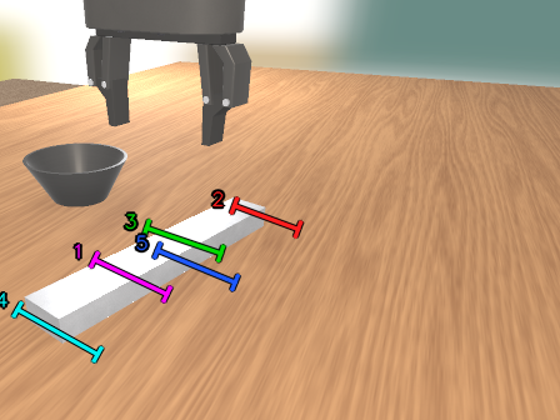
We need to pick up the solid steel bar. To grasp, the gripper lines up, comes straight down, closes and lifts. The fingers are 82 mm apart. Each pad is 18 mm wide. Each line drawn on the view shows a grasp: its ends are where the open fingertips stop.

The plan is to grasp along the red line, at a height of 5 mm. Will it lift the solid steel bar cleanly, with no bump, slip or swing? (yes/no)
no
